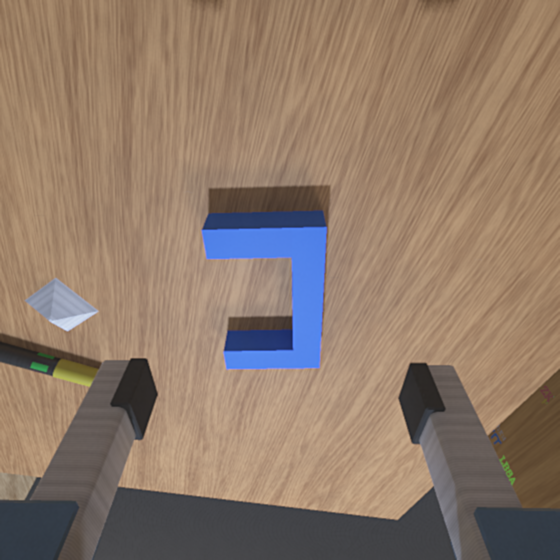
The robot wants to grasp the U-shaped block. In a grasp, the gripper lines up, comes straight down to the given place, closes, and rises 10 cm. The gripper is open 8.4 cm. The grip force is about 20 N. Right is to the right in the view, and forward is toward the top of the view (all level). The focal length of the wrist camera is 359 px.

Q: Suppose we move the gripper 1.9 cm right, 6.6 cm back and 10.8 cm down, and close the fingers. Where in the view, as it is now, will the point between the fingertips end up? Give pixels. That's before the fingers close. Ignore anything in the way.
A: (308, 313)

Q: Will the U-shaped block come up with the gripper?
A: No
